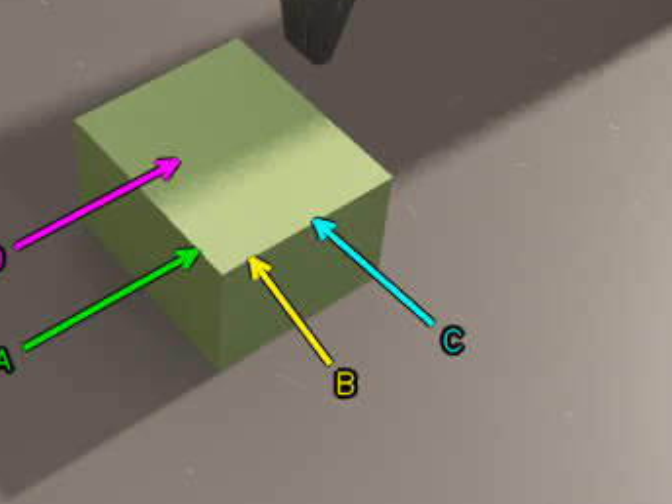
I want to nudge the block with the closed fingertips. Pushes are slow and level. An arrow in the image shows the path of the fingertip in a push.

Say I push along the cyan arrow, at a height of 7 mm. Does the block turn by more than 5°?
Yes
